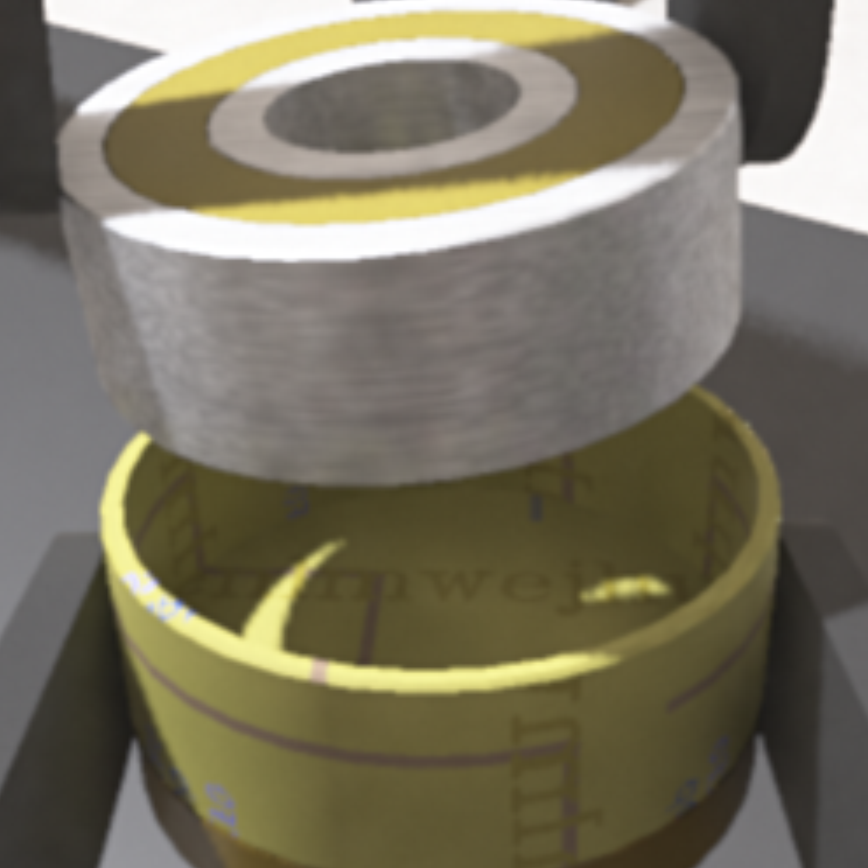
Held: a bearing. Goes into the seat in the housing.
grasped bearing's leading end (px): (416, 309)
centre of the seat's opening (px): (439, 475)
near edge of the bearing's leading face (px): (421, 481)
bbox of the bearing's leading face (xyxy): [100, 180, 739, 484]
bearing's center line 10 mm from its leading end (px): (401, 181)
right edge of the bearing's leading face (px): (735, 277)
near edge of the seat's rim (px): (447, 671)
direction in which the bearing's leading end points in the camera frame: [0.10, 0.83, 0.55]
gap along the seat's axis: 11.2 mm
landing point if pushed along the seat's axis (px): (421, 441)
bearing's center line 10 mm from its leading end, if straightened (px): (411, 179)
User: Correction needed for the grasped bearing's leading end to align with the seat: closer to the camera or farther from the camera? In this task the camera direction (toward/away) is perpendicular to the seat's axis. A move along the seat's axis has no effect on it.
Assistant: closer
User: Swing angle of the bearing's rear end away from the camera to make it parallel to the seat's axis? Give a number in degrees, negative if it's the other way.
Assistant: 1
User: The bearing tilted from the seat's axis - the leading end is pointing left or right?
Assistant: right
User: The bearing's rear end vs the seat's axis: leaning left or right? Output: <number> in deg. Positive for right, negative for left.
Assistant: -4
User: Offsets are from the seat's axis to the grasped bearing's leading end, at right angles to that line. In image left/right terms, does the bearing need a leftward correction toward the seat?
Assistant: No
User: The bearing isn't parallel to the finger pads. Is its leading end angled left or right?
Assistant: right
